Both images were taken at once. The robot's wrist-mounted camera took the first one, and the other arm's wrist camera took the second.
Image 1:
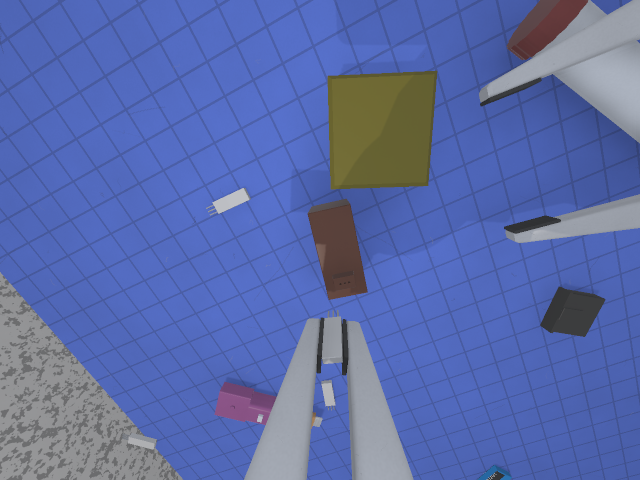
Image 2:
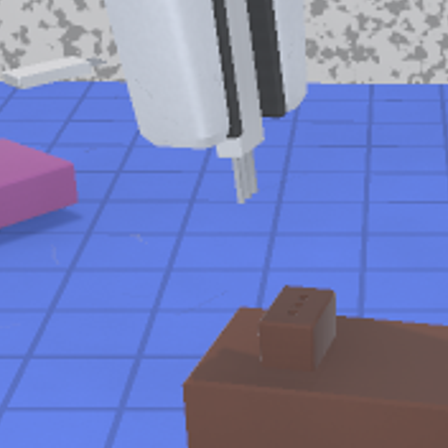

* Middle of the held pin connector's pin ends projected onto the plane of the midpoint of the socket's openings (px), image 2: (252, 273)
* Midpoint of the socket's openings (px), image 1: (344, 283)
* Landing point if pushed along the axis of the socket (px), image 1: (333, 300)
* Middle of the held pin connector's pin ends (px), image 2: (248, 197)
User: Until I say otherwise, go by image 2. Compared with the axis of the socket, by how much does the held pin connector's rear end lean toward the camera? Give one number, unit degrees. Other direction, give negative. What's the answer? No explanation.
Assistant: -4
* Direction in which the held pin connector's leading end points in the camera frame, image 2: [0.07, 0.90, 0.43]
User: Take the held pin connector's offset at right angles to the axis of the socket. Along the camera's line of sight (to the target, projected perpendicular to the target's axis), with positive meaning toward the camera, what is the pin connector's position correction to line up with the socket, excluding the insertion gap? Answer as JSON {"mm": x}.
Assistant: {"mm": 11.3}
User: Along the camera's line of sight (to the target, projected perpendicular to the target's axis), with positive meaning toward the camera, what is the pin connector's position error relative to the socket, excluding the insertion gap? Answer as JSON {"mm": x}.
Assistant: {"mm": -11.3}
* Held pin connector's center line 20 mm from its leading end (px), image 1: (332, 339)
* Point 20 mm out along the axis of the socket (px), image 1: (347, 301)
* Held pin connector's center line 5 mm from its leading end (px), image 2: (243, 162)
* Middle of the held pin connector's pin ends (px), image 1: (333, 311)
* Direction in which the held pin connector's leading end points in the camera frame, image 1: [0.04, -0.36, 0.93]
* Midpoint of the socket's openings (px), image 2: (297, 304)
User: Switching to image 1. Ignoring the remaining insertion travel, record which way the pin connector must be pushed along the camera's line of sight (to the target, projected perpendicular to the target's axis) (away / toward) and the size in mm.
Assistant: Toward, 10.3 mm
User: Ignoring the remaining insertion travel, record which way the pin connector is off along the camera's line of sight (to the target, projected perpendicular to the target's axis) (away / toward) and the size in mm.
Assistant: Away, 10.3 mm
